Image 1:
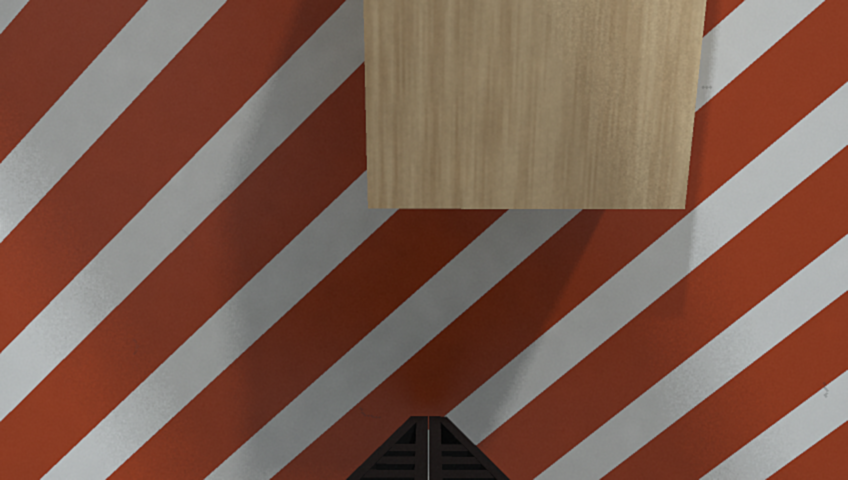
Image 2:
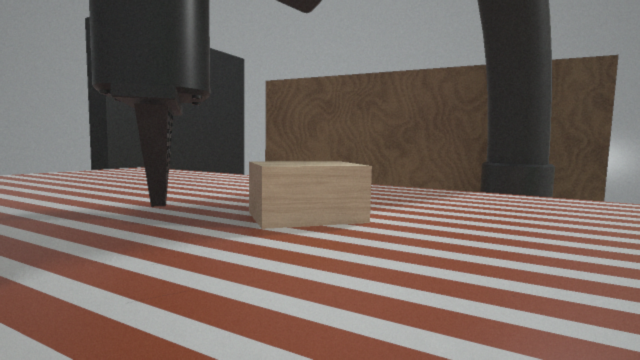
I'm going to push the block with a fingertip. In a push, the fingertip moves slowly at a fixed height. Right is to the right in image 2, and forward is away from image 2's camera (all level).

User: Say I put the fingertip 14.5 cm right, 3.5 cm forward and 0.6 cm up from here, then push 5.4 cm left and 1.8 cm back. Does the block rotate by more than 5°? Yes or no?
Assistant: No
